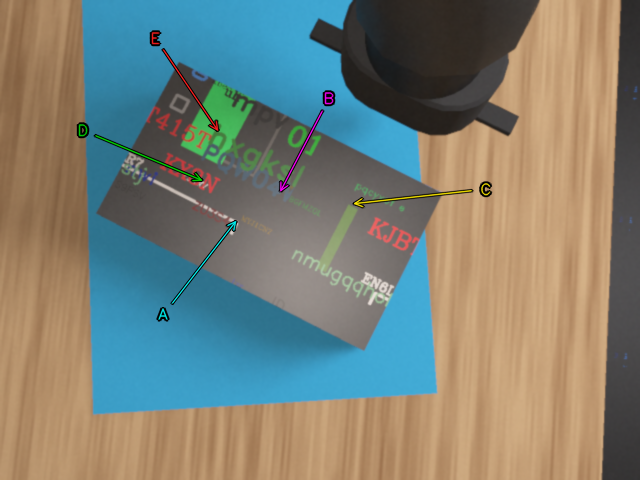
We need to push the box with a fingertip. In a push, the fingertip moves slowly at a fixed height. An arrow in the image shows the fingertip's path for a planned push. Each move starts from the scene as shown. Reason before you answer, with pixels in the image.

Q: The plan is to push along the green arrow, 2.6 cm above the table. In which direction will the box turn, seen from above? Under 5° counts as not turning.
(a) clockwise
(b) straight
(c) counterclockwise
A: Center of mass: (272, 209)
Path: (95, 135) to (201, 180)
The line of the push goes through the center of mass.
That leaves almost no lever to turn it.
Answer: b

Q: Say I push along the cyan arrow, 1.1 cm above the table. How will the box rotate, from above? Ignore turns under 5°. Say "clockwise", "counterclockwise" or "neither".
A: Center of mass: (272, 209)
Path: (172, 303) to (235, 221)
Looking along the push, its line passes 1.6 cm left of the center of mass.
Pushing on the left turns it clockwise.
Answer: clockwise

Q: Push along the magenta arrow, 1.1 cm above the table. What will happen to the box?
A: Center of mass: (272, 209)
Path: (322, 110) to (280, 190)
Looking along the push, its line passes 0.3 cm right of the center of mass.
That leaves almost no lever to turn it.
Answer: It slides along with almost no turn.
